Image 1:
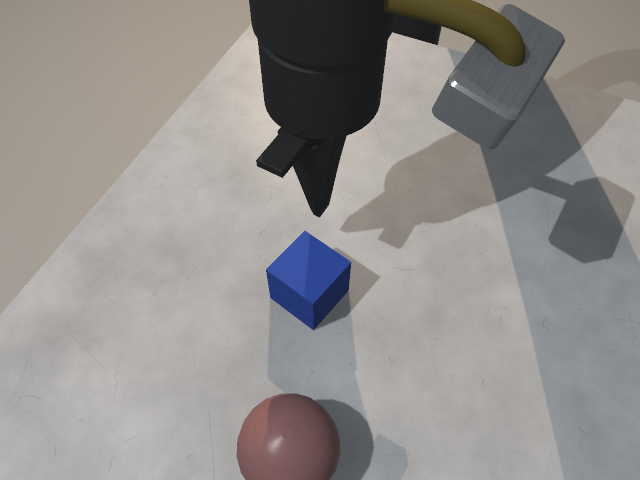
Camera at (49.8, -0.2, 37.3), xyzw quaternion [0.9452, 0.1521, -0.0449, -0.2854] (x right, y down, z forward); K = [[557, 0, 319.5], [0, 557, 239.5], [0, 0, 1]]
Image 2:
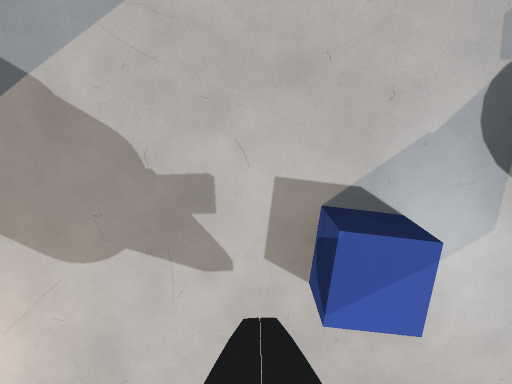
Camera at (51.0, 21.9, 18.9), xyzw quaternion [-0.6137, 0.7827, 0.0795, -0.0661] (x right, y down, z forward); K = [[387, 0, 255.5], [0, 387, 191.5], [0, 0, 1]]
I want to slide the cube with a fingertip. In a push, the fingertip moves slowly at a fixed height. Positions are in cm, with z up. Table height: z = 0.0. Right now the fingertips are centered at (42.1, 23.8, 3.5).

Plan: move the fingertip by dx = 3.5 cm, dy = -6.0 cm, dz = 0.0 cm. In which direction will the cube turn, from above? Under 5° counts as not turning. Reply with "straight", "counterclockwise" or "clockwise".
clockwise

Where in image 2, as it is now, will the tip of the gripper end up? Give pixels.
(381, 216)
